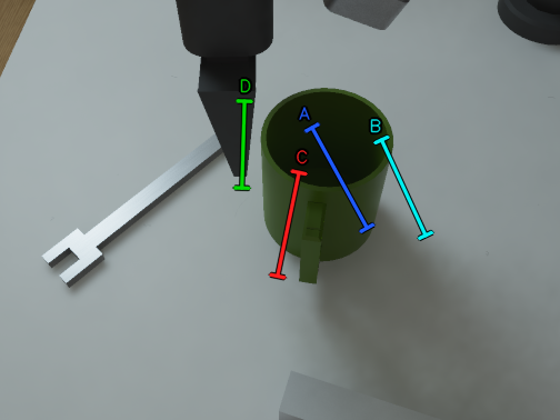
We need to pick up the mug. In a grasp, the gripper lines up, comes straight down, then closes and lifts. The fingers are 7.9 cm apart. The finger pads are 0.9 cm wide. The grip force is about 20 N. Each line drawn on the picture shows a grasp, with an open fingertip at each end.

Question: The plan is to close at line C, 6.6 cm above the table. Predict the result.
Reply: It's held firmly, and lifts cleanly.
